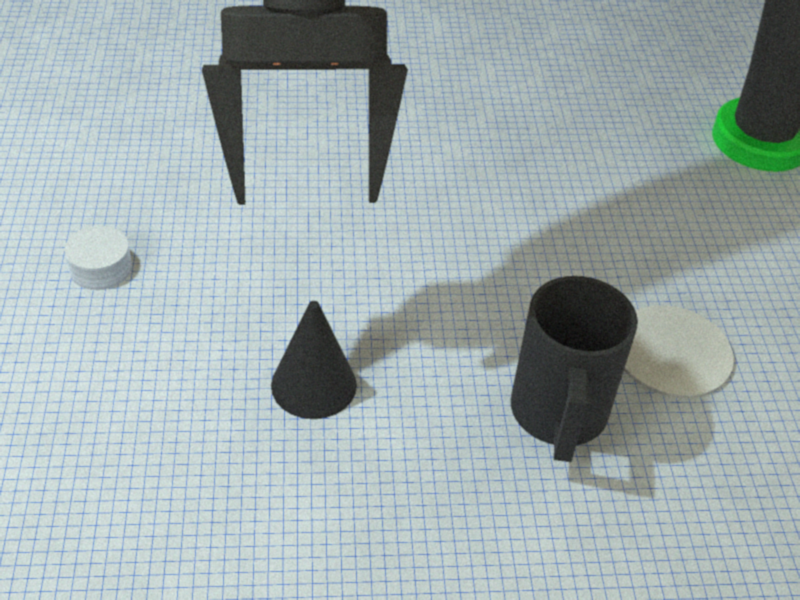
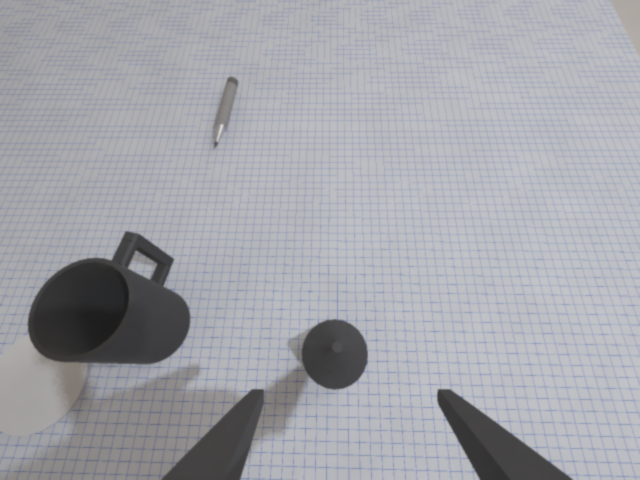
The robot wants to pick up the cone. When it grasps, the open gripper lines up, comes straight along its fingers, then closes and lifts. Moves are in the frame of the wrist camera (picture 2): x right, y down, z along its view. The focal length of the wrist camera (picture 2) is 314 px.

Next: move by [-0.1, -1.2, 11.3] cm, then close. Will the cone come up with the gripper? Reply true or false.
false

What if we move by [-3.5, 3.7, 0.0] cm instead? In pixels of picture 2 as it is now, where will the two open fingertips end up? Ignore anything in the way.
[186, 477] and [359, 478]

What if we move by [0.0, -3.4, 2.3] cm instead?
[271, 309] and [420, 308]

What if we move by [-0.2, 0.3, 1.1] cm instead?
[263, 389] and [424, 389]

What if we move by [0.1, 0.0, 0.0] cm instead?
[265, 395] and [439, 395]

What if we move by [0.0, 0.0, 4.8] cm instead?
[277, 356] and [407, 356]
